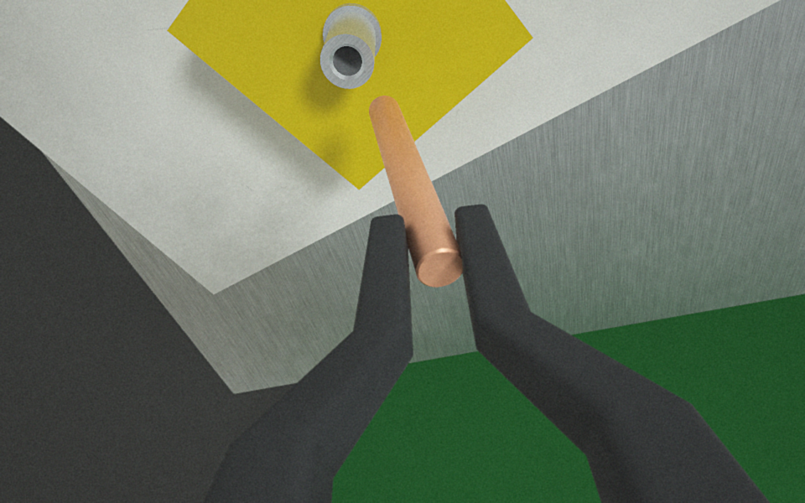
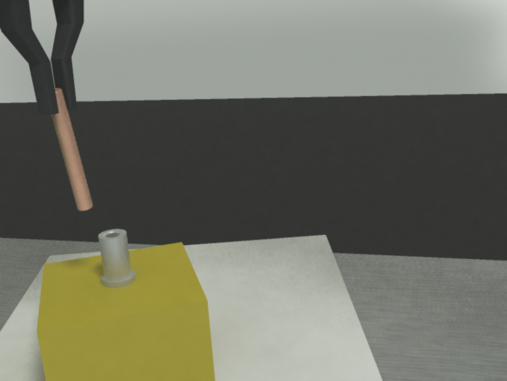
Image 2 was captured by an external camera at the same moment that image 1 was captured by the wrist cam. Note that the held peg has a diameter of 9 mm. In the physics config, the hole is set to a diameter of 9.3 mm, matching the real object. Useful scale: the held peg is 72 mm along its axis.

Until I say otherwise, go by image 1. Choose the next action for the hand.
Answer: Swing the held peg's tail end 8 deg left, pivoting on its leading end. Shift the held peg 12 mm left and 5 mm toward the camera. Then push it straight in.
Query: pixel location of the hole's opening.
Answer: (347, 62)
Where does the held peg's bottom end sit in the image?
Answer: (383, 110)
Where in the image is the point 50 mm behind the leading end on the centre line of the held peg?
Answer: (417, 203)
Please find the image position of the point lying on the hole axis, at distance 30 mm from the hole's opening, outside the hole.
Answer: (339, 99)
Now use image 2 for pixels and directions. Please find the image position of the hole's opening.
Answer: (112, 234)
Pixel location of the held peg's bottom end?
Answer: (85, 207)
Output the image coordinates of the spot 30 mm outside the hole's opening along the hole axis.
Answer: (105, 187)
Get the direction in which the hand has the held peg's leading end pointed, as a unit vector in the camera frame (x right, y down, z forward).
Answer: [0.13, 0.89, 0.43]
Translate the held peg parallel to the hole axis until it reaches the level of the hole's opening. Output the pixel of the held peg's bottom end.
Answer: (90, 239)
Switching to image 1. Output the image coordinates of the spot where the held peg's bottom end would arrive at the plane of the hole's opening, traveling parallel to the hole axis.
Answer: (384, 85)
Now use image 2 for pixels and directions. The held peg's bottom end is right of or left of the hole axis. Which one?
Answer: Left
